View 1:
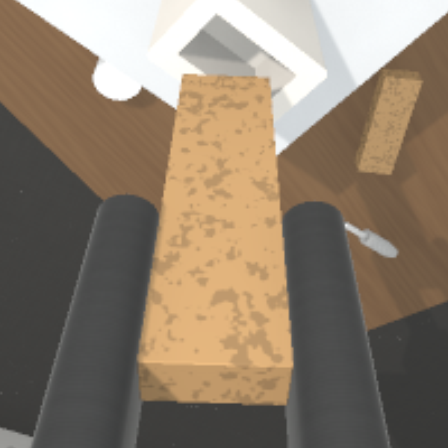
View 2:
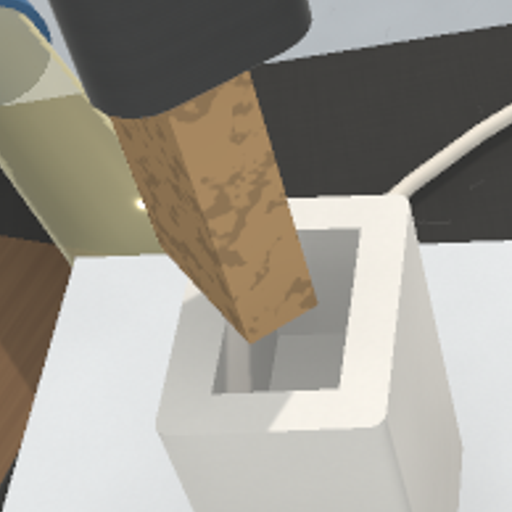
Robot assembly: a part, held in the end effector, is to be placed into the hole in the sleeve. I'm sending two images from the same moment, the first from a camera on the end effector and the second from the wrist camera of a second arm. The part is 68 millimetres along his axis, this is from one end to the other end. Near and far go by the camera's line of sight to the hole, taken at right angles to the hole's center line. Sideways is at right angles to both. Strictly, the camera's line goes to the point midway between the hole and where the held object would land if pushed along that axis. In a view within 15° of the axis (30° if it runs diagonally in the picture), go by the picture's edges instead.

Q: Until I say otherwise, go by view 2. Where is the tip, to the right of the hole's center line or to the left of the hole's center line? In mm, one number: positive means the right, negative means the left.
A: -4.4
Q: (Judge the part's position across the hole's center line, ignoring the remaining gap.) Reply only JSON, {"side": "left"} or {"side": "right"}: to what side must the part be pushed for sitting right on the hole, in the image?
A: {"side": "right"}
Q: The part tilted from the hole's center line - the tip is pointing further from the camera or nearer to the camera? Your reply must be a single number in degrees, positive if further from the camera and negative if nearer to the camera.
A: 0
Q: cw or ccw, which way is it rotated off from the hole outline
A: ccw
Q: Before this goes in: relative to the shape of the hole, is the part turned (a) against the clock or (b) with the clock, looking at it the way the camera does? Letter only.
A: a
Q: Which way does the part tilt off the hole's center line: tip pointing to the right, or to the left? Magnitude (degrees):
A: 0 deg
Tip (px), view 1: (225,91)
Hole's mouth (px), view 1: (237,64)
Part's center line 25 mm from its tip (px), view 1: (222,163)
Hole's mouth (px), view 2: (289,307)
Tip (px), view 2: (238,276)
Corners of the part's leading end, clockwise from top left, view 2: (161,249), (228,212), (318,305), (250,346)
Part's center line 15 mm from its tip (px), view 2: (206,184)
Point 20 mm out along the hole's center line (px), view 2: (250,187)
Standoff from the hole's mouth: 5.9 mm
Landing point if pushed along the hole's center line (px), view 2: (250,310)
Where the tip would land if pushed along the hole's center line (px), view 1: (226,77)
